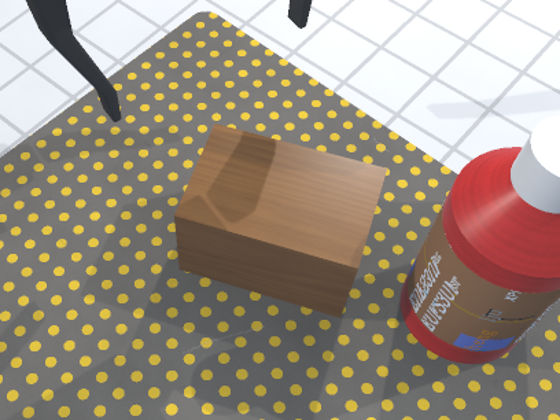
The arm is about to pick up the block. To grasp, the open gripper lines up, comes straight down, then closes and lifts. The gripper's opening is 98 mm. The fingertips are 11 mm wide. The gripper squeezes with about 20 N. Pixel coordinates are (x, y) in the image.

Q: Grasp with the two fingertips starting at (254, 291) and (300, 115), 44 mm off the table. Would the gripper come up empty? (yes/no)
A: no
